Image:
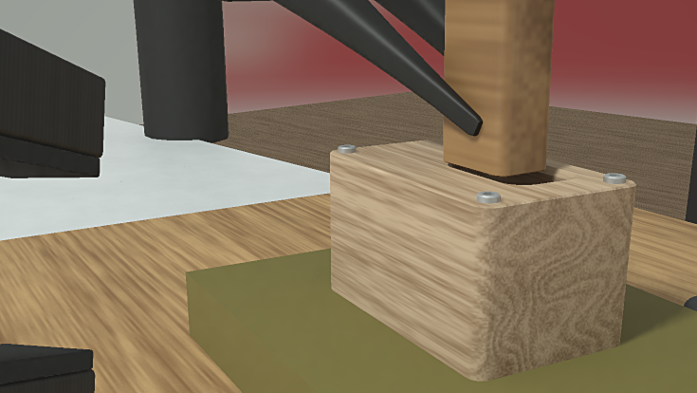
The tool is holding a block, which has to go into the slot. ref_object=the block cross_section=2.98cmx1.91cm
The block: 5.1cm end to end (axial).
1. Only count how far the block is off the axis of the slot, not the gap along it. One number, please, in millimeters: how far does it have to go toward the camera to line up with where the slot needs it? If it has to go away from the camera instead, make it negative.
+4 mm
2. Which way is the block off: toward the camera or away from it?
Away from the camera, 4 mm.
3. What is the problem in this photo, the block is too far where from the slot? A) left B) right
A
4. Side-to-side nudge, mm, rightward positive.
5 mm
